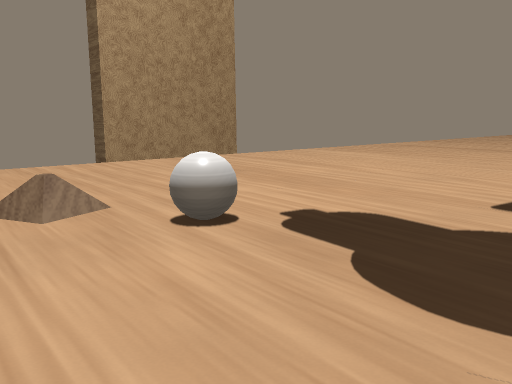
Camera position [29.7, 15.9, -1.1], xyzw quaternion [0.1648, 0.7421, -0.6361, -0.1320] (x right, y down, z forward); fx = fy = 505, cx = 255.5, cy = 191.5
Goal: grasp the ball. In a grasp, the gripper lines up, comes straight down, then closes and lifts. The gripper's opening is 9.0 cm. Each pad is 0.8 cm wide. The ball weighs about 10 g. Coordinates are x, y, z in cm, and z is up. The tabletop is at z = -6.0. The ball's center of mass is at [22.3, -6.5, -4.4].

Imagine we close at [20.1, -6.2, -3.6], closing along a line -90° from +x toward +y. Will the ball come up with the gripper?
No
